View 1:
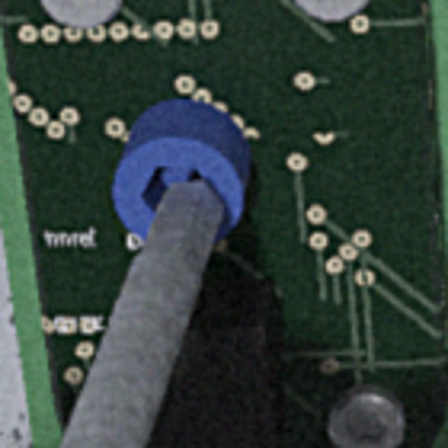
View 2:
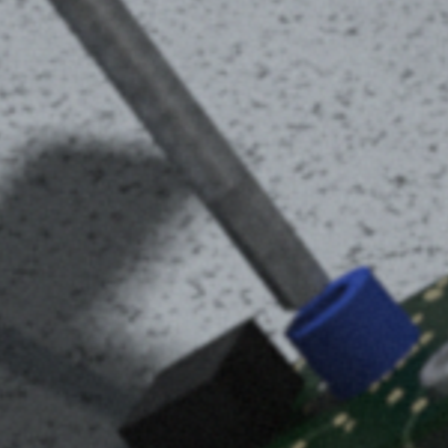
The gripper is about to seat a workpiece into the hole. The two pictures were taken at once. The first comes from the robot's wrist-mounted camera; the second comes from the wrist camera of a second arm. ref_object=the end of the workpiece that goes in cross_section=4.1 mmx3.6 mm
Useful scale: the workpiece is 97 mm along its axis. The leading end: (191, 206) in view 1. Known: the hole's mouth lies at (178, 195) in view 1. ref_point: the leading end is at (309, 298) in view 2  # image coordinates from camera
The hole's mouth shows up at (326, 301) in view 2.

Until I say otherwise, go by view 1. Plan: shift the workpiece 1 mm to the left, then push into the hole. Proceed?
Not yet. Swing the workpiece's rear end 3° to the right, pivoting on its leading end. Then make that move, and slide it straight in.
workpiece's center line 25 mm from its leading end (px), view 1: (121, 396)
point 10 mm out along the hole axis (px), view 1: (159, 268)
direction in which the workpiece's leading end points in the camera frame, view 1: [-0.02, -0.45, 0.89]
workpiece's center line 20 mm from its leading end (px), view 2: (138, 71)
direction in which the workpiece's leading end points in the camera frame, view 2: [0.59, 0.77, 0.26]
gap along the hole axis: 1 mm
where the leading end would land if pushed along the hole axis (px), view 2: (319, 310)
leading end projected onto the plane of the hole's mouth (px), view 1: (193, 198)
